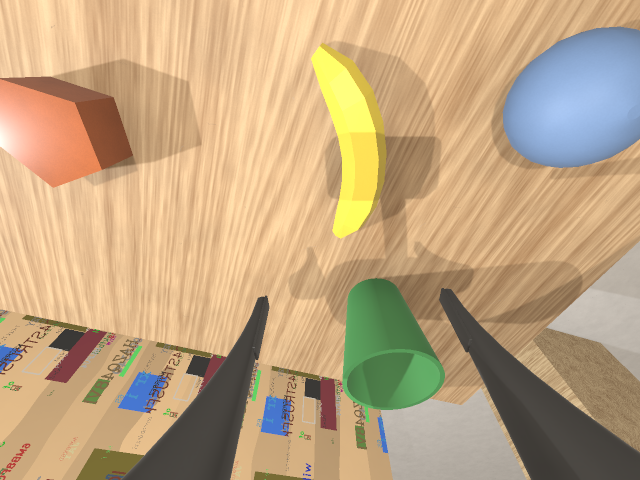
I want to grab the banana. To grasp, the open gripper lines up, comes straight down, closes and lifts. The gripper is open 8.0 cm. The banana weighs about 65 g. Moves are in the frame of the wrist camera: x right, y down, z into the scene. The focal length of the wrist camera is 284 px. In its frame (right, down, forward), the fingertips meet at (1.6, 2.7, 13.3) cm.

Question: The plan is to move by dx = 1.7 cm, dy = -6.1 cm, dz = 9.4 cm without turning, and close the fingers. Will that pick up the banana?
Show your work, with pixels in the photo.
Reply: Open fingertips: (310, 200) and (410, 194)
Their height above the table: 0.6 cm
Way in: clear.
The fingers overlap it by 2.1 cm from their tips.
Width at the pads: 3.1 cm
Once gripped, the pads press on it about 10° from head-on.
Weight: about 65 g
Center of mass: (355, 156), 3.5 cm horizontally from the middle of where it's gripped
The pads can hold that.
Answer: Yes

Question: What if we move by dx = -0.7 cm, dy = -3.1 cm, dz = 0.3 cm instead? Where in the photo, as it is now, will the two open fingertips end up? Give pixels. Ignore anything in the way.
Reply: (254, 234) and (422, 226)

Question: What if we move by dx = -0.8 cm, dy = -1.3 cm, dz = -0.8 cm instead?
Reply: (246, 276) and (428, 268)

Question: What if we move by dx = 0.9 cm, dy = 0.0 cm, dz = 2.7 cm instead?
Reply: (292, 290) and (435, 284)

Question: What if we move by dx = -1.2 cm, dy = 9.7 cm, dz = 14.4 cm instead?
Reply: (283, 368) and (365, 365)
